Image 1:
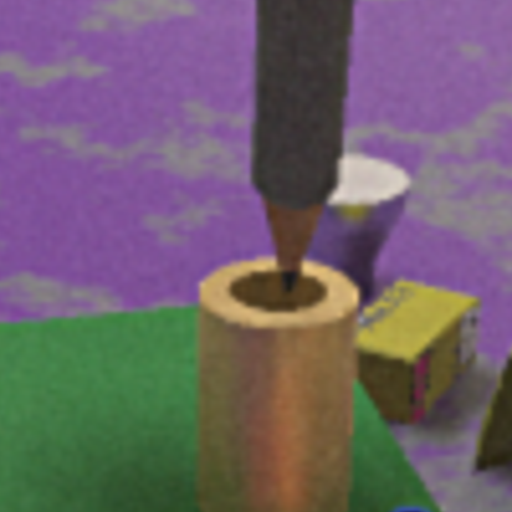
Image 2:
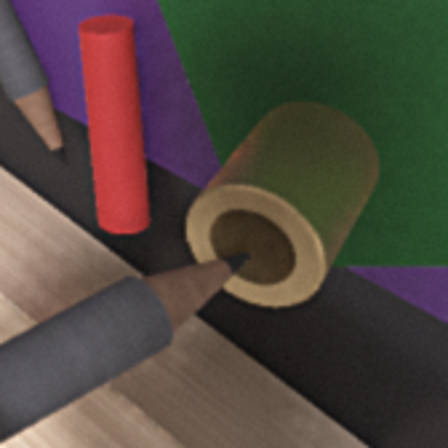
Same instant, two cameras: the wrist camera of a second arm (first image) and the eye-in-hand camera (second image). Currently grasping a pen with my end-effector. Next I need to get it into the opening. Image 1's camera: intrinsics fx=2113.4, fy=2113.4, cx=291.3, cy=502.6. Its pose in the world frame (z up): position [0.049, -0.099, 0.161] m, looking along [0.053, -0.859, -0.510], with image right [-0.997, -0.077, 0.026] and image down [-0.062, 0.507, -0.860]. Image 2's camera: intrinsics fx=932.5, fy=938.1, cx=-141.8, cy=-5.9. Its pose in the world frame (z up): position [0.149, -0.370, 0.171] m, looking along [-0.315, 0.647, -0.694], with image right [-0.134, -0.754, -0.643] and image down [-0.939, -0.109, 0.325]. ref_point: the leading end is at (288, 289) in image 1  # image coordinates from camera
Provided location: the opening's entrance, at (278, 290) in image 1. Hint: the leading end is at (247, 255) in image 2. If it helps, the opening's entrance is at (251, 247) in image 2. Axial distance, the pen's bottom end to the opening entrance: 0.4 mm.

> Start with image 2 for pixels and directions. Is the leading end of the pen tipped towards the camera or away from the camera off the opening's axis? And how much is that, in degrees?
13° towards
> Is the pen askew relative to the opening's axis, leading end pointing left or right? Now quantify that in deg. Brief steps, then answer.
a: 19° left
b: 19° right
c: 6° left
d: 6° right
Leading end at (247, 255)
30 mm back along its center line: (81, 347)
If it were straight, that would be at (159, 384)
The difference has a component of 87.7 px left
At about 8.75 px/mm, that's 87.7 / 8.75 = 10.0 mm
Its back end leans asin(10.0 / 30) = 19° that way, so its leading end points right
So: b
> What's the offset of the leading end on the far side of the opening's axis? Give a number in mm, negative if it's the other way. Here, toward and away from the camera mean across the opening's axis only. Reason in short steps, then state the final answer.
Image 2: leading end at (247, 255), opening at (251, 247)
Image 1: leading end at (288, 289), opening at (278, 290)
Let g be the gap along the axis, d the offset away from image 2's camera, and s the offset to the right in image 2
s ≈ 0.1 mm
In image 2 it looks 1.2 mm out along the axis: 0.62 g + 0.78 d = 1.2
In image 1 it looks 0.1 mm out along the axis: 0.91 g - 0.21 d + 0.37 s = 0.1
Solving: g = 0.4 mm, d = 1.3 mm
So: 1.3
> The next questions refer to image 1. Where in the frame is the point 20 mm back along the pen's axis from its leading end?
(295, 170)
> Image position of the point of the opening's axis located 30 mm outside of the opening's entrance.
(284, 48)
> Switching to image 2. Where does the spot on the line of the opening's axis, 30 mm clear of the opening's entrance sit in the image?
(164, 375)
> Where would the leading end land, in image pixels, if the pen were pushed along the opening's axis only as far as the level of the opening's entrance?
(248, 254)
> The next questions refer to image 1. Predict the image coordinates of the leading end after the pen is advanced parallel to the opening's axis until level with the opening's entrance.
(288, 292)
